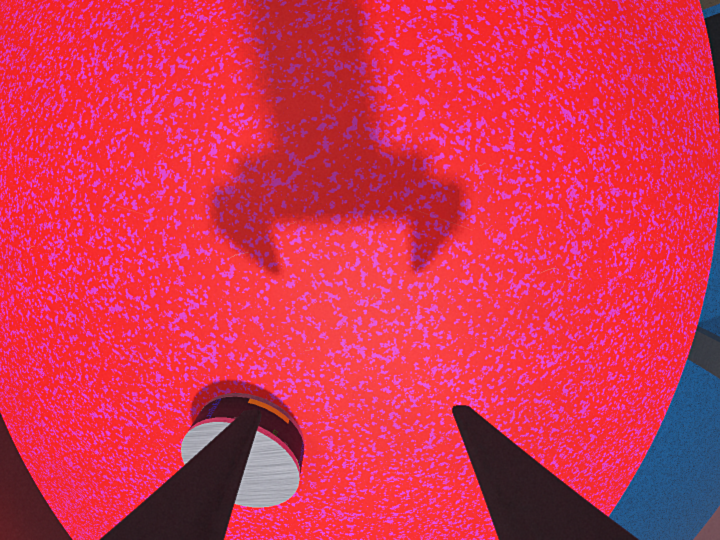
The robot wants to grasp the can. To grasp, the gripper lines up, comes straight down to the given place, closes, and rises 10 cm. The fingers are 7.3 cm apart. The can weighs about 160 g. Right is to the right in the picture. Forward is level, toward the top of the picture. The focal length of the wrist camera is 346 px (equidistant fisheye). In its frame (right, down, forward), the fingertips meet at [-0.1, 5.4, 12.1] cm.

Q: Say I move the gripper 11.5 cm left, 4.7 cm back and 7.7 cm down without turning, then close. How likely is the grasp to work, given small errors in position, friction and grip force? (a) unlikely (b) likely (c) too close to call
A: a

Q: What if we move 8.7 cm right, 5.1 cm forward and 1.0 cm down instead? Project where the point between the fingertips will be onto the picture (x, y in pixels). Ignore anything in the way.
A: [571, 274]

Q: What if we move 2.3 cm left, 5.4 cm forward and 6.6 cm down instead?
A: [308, 245]
